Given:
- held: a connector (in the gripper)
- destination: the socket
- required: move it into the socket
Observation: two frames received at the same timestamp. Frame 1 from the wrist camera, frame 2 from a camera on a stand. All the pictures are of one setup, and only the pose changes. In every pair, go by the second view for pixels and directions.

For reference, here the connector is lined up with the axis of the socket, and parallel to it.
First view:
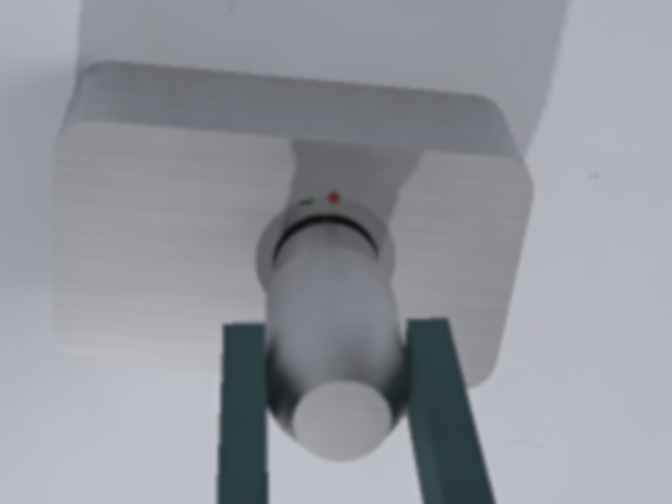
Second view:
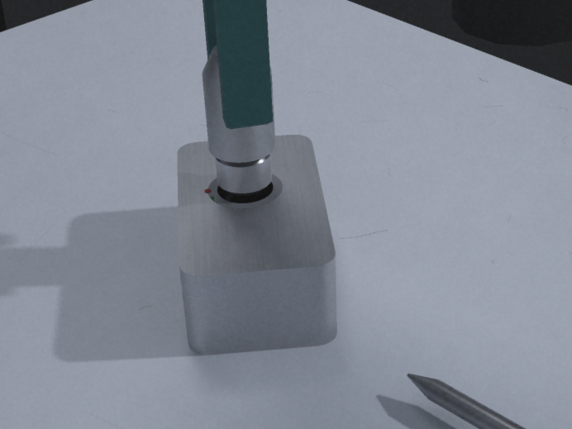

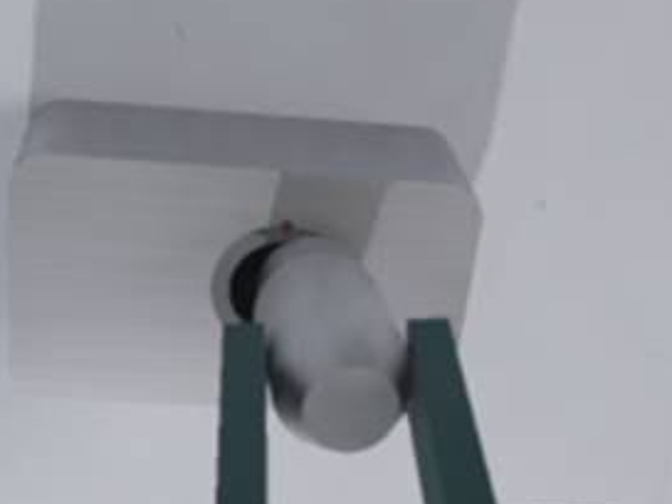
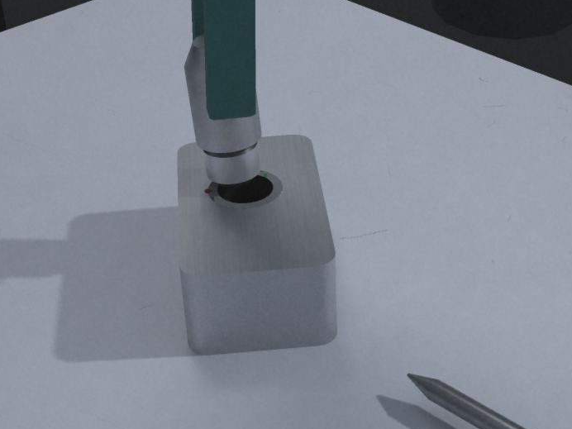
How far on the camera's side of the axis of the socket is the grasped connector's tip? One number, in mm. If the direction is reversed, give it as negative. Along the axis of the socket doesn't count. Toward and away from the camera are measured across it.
-4.1

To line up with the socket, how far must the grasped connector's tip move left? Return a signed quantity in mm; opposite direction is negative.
-3.0

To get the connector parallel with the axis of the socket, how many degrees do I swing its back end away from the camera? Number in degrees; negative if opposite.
-2

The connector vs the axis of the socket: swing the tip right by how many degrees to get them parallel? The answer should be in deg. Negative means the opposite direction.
-3
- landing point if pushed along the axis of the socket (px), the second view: (235, 182)
